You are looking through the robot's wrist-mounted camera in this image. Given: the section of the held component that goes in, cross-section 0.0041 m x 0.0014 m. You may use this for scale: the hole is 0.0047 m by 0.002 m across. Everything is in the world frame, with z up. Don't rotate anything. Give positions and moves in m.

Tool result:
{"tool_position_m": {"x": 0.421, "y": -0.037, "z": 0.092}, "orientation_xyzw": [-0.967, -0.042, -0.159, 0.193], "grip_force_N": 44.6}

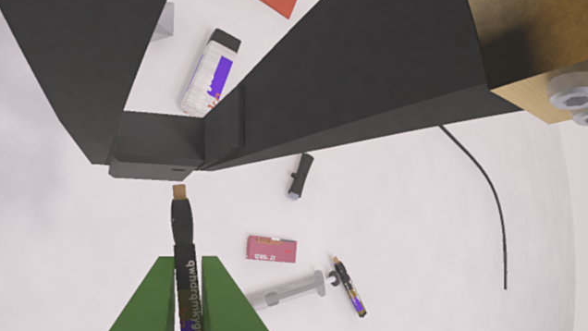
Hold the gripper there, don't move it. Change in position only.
{"x": 0.000, "y": 0.000, "z": 0.000}
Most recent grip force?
44.6 N
